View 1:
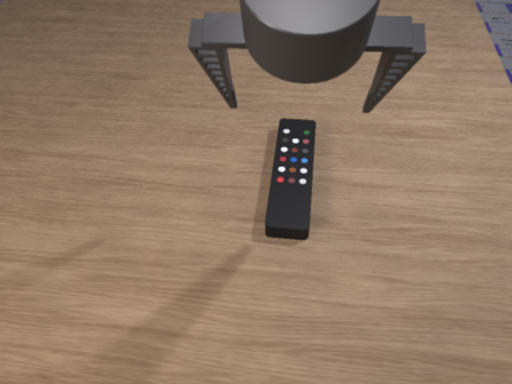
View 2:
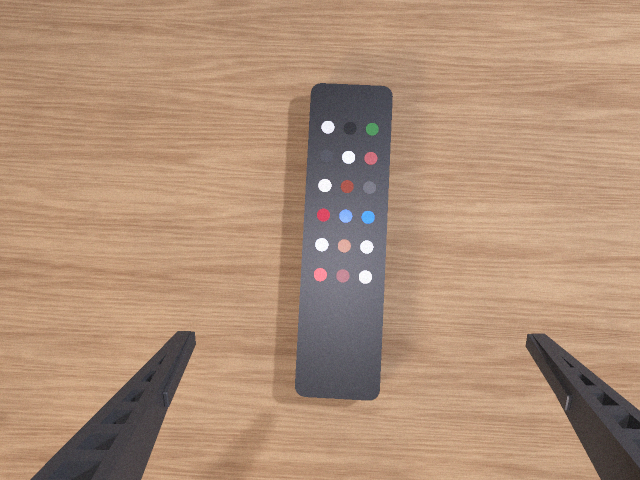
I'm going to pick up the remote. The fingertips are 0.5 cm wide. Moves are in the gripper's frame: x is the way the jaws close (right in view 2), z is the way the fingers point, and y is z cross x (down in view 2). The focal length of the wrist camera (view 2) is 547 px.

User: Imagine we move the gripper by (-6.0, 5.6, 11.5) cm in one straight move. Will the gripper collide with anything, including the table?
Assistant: Yes.

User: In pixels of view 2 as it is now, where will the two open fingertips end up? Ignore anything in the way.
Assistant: (145, 316) and (336, 317)
